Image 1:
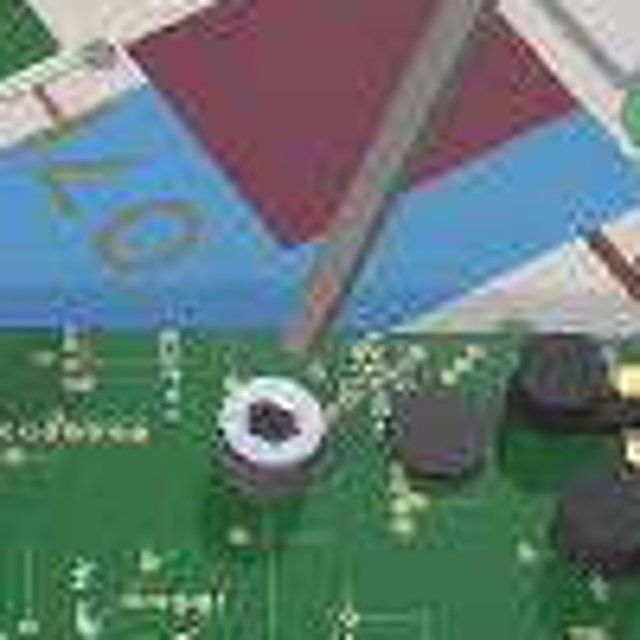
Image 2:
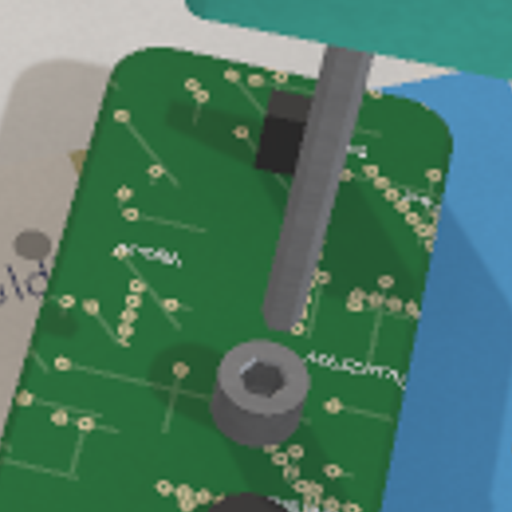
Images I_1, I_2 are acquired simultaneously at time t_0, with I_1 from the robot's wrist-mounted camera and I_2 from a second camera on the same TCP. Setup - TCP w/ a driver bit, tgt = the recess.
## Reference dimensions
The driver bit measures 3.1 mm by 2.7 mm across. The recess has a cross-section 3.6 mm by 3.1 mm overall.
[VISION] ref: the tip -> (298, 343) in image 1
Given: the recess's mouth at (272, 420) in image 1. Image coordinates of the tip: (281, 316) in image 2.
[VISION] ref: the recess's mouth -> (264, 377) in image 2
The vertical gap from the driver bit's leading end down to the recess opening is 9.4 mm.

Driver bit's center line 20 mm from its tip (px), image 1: (388, 165)
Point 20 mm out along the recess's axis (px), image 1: (301, 253)
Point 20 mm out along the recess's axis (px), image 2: (303, 220)
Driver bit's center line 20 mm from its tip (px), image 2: (314, 186)
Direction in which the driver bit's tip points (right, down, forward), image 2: [0.05, 0.41, 0.91]
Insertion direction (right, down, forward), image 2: [0.00, 0.55, 0.83]
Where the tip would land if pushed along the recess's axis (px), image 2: (263, 386)
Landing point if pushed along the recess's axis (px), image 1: (285, 419)

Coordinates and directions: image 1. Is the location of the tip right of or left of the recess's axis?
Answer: Right

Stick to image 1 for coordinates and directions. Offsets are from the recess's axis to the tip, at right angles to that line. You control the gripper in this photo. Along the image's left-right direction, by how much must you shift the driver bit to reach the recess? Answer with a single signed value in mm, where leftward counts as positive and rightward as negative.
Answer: +1 mm

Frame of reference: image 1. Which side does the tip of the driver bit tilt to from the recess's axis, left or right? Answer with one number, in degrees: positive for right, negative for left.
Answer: -9.7

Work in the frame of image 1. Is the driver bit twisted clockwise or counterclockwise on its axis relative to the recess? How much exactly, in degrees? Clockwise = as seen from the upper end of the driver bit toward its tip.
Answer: Can't tell exactly from this view: somewhere between 3.0 degrees clockwise and 26.0 degrees counterclockwise. A closer look or another angle would help.

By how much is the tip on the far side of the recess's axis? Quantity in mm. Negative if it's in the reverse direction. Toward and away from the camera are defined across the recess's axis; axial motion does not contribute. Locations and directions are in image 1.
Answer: 0
